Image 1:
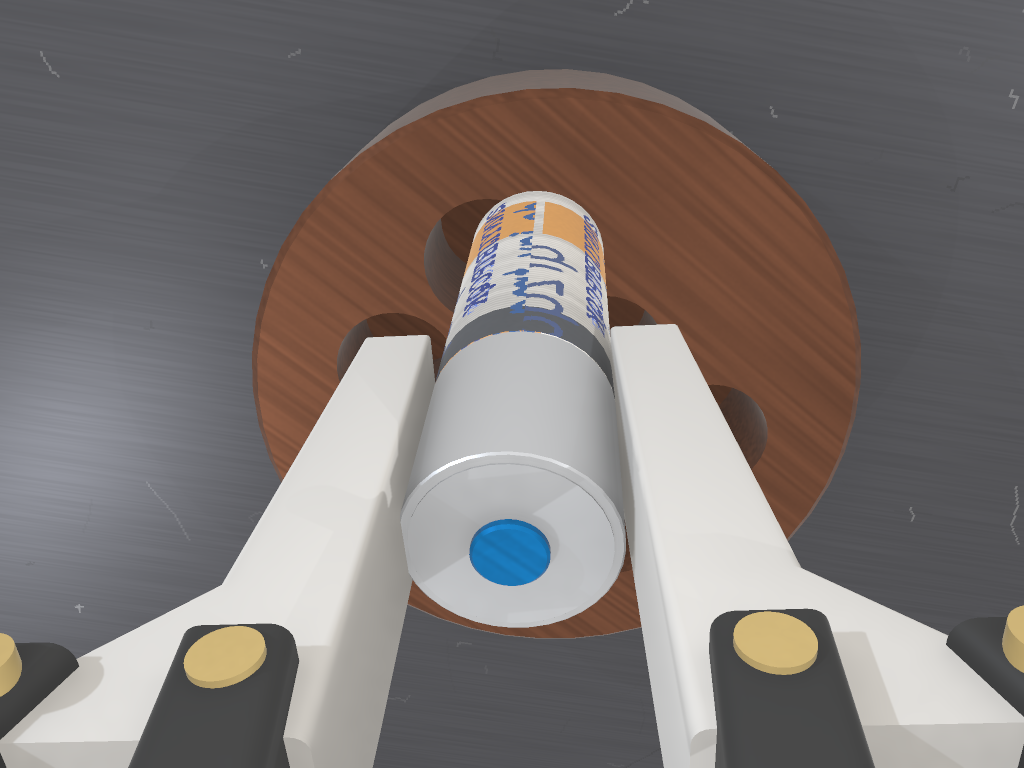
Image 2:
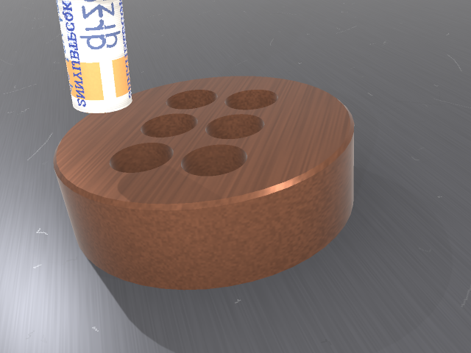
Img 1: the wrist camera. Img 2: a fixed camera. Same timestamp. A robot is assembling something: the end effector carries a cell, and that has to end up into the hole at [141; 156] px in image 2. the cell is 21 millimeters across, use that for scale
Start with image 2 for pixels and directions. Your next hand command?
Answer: Tilt the cell's rear end 6 deg to the left, pivoting on its tip. Shift the cell 9.3 mm to the right and 7.8 mm toward the viewer. Then push it straight in.
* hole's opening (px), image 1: [488, 263]
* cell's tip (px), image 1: [537, 253]
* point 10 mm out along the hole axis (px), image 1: [485, 280]
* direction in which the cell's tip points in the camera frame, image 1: [0.06, -0.51, 0.86]
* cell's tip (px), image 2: [102, 103]
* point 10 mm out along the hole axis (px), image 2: [136, 132]
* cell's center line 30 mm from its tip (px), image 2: [91, 19]
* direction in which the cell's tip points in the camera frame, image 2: [0.00, 0.87, 0.48]
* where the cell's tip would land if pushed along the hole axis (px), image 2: [115, 153]
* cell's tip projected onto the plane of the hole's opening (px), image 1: [537, 220]

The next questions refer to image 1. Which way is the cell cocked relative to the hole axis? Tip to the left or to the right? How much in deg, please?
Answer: right, 1 deg
